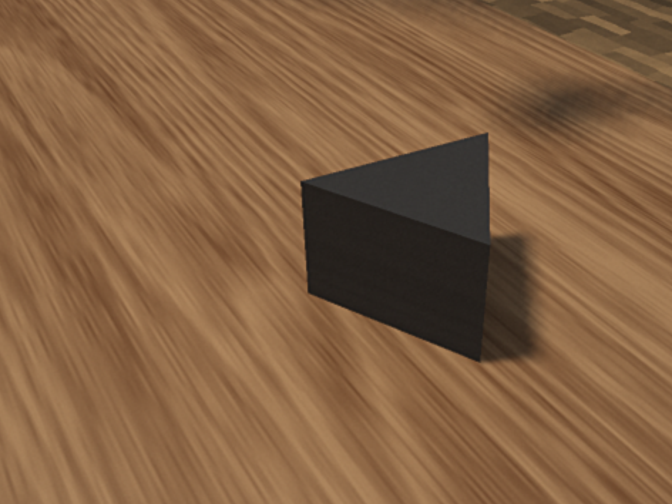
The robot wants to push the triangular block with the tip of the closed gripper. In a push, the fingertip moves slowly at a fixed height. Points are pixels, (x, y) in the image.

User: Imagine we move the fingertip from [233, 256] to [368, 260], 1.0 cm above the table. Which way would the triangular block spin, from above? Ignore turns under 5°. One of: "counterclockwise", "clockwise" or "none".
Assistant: none
